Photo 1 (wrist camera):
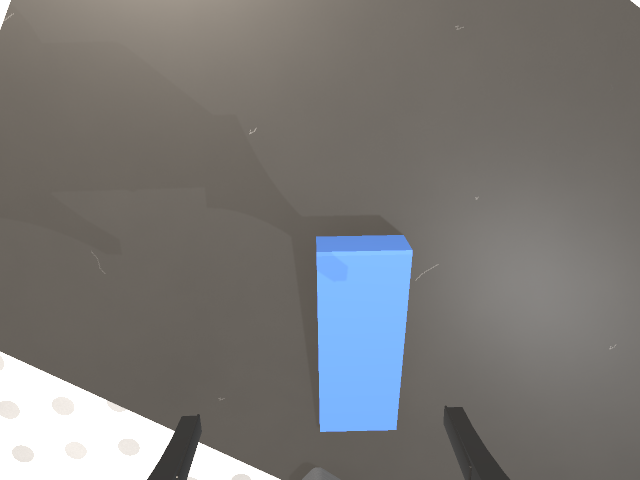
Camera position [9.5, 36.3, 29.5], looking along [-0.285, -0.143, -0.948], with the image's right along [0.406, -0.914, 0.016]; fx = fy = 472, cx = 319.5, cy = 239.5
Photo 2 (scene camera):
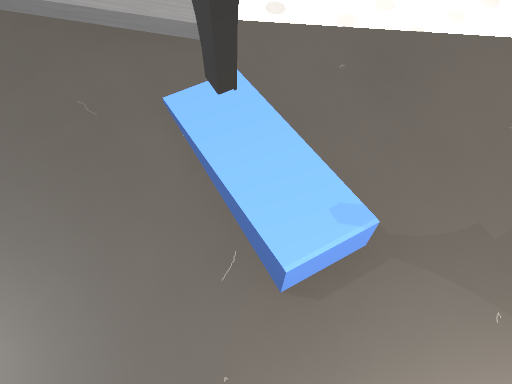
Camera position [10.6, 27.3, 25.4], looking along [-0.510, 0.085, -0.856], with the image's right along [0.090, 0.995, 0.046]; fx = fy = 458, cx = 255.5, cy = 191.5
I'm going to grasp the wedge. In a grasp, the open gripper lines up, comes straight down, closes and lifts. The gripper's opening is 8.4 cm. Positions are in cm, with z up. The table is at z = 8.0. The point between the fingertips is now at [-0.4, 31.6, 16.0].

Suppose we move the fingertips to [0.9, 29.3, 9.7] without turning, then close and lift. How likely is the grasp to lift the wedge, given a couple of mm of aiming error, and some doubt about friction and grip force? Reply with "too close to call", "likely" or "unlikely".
too close to call

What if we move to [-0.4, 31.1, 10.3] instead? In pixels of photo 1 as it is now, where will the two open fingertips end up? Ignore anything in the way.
[239, 341] and [421, 335]

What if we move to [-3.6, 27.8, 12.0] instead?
[277, 442] and [461, 436]

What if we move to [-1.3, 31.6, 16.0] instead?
[192, 441] and [431, 433]

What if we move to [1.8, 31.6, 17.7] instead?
[213, 404] and [494, 395]

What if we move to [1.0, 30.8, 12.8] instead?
[249, 349] and [457, 342]

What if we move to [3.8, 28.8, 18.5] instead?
[325, 402] and [627, 392]

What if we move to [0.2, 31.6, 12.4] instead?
[225, 351] and [427, 345]
